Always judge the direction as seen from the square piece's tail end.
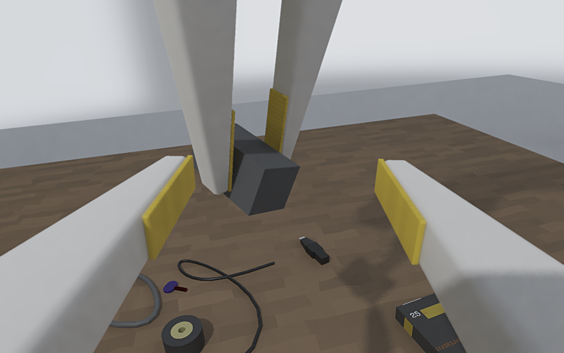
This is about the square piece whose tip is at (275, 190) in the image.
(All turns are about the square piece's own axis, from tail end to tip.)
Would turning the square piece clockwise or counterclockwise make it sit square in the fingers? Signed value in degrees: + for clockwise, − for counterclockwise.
17

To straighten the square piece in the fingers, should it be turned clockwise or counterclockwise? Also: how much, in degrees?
Clockwise, 17°
